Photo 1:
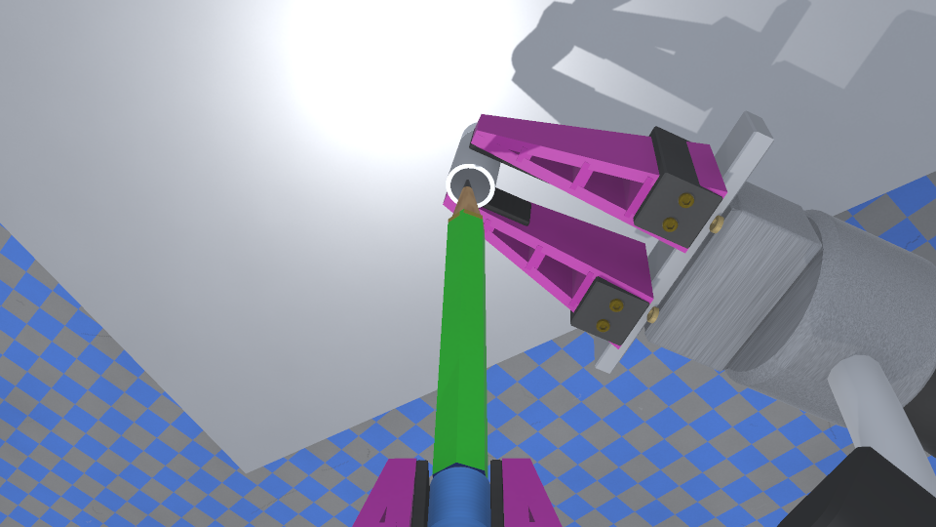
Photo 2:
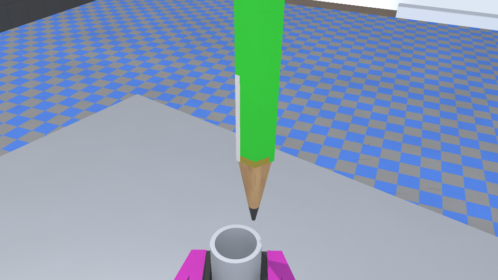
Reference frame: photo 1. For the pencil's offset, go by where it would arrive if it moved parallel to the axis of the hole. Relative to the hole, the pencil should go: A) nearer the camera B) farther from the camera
B
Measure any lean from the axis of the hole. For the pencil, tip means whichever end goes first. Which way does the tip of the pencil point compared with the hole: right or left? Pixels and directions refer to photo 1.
Left
